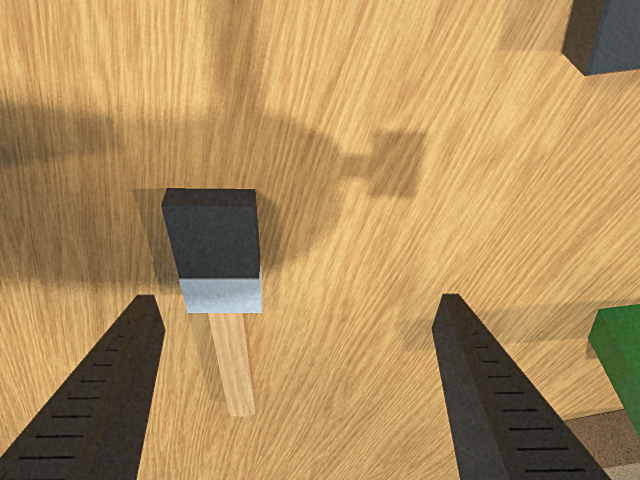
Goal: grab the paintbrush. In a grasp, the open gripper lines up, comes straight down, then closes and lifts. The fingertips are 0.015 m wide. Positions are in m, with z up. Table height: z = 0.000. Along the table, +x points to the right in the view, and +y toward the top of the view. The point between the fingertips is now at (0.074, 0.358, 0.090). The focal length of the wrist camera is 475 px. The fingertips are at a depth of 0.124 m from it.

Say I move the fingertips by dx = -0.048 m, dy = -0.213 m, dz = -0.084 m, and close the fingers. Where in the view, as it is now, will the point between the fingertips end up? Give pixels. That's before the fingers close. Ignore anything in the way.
(239, 406)

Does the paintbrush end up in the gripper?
Yes

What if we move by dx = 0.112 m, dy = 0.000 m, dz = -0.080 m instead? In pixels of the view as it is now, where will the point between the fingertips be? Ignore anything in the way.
(589, 139)

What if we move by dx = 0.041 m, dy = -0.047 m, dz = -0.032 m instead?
(411, 319)

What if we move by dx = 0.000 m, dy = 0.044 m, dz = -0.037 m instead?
(295, 87)

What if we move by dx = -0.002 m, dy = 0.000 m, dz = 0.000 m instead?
(294, 312)

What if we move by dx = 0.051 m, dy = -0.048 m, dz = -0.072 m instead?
(418, 245)

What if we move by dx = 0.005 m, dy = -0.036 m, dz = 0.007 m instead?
(319, 403)

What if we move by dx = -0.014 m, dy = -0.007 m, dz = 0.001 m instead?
(249, 332)

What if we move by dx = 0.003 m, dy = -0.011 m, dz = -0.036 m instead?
(310, 244)
